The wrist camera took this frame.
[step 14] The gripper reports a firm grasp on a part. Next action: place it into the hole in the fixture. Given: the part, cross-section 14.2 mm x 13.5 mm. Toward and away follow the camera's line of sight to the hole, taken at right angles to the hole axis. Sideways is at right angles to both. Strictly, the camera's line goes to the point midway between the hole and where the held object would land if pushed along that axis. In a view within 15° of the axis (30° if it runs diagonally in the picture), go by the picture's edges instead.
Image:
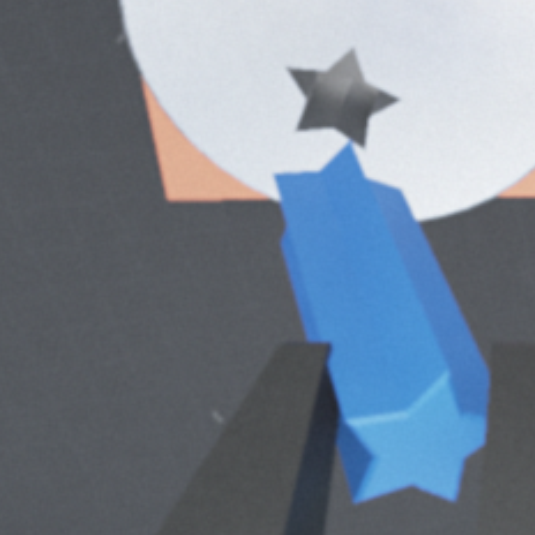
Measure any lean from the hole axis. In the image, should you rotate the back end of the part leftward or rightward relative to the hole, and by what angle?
Leftward, 18°
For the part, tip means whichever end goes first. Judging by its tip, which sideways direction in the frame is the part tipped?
Left
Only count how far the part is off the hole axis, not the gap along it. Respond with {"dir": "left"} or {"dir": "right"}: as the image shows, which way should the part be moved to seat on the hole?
{"dir": "left"}
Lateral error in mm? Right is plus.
3.2 mm
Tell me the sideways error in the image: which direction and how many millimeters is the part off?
Right, 3.2 mm
